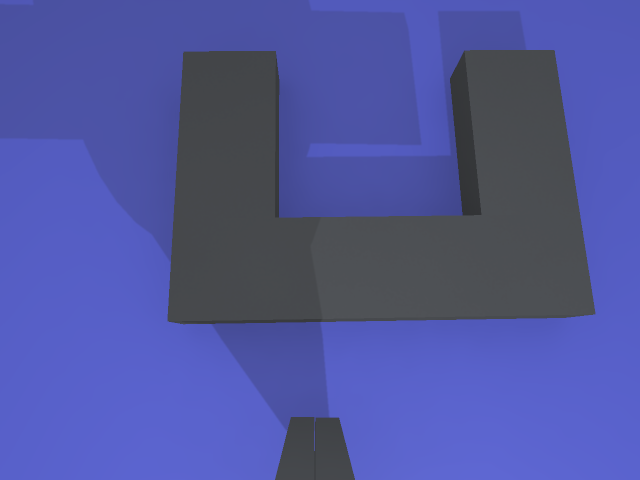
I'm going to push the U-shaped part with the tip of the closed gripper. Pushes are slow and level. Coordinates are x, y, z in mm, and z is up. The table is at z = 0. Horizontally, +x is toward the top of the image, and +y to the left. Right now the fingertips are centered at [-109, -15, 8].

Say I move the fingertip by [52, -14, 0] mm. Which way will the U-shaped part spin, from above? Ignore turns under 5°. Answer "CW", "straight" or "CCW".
straight
